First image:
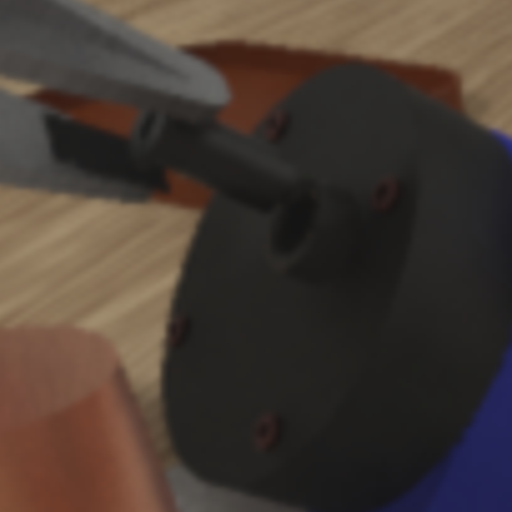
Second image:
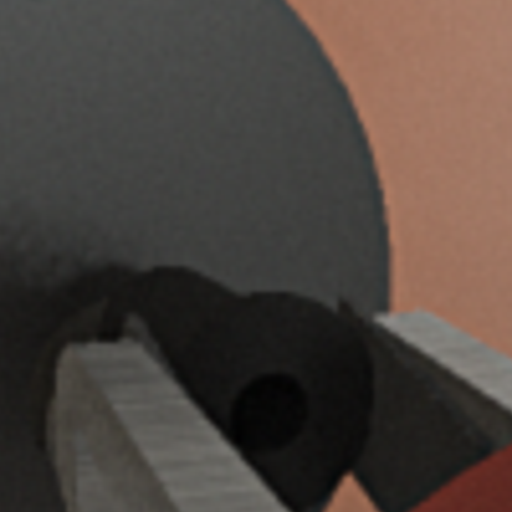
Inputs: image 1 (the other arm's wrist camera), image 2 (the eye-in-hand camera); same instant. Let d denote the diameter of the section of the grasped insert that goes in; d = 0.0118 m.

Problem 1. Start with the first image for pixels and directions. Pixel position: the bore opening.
(292, 222)
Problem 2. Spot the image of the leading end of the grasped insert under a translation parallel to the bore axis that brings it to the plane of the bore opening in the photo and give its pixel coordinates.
(288, 189)
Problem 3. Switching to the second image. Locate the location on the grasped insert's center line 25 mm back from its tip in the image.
(265, 411)
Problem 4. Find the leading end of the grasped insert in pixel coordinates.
(165, 334)
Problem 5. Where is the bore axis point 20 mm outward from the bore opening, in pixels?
(223, 507)
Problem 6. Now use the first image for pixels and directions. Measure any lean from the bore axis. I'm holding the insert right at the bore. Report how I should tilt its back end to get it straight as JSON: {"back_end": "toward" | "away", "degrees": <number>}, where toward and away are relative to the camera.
{"back_end": "toward", "degrees": 4}
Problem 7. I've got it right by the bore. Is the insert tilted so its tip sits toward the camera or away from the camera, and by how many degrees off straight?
Tip toward the camera, 4°
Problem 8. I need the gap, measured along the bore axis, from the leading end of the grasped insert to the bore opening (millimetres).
2.5 mm
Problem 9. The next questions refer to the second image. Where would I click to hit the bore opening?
(150, 420)
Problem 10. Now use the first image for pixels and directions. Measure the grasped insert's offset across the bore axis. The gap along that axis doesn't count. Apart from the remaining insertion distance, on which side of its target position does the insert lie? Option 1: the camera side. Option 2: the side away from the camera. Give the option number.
2
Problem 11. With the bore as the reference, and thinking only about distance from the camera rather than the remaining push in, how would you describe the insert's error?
Further from the camera than the target
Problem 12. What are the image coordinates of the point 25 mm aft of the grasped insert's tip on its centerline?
(151, 125)
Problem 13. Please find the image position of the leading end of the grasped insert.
(276, 184)
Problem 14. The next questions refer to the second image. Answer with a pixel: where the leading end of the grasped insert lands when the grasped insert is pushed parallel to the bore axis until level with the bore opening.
(157, 326)
